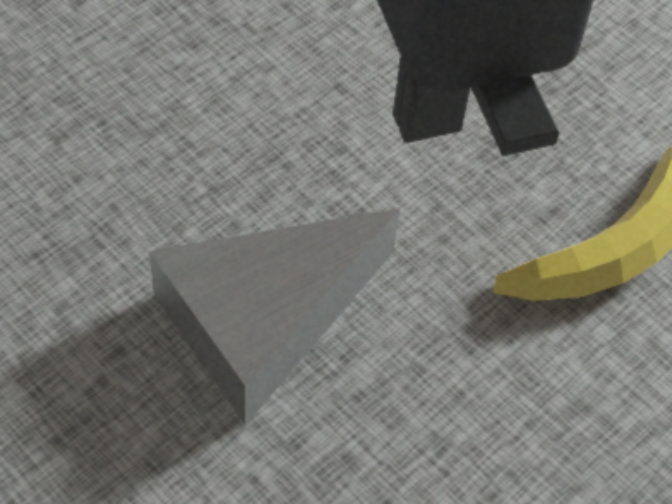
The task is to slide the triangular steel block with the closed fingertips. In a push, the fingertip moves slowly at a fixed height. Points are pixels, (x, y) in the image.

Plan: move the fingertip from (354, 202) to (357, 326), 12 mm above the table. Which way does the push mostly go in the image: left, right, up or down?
down

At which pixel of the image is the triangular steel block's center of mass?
(265, 301)

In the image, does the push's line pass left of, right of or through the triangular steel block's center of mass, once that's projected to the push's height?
Right of it

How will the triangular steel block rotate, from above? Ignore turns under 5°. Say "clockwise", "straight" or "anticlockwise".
clockwise
